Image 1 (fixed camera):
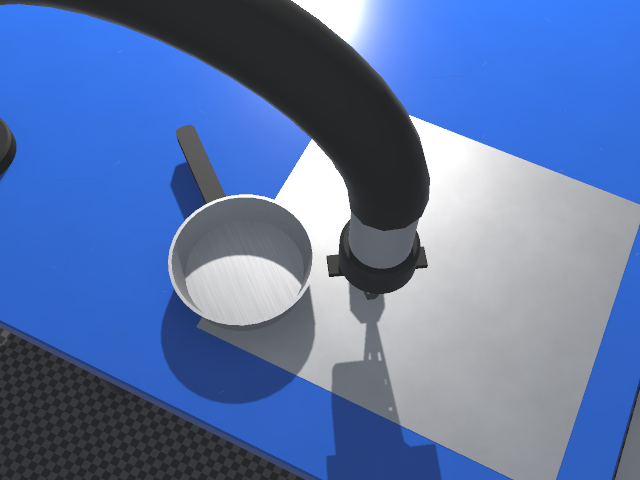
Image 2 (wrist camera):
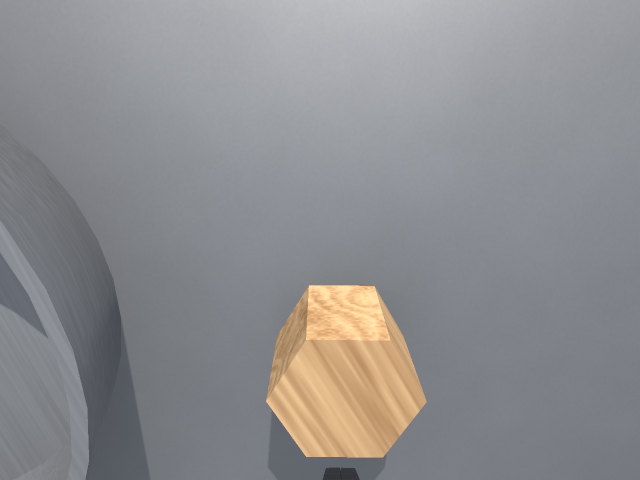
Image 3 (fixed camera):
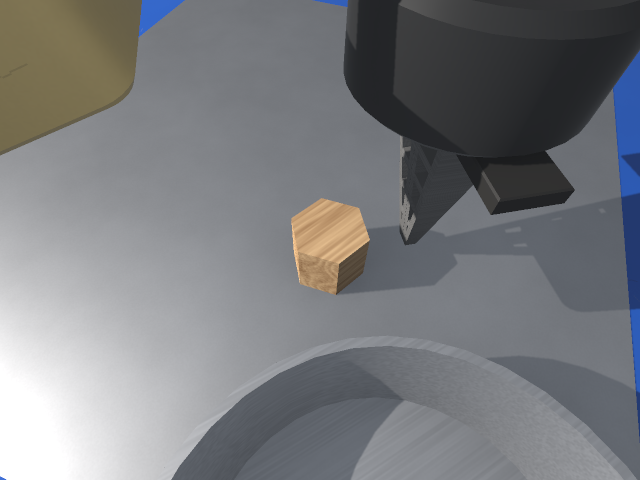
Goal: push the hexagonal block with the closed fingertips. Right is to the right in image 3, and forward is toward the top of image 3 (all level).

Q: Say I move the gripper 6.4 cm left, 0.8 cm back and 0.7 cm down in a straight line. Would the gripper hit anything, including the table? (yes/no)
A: yes
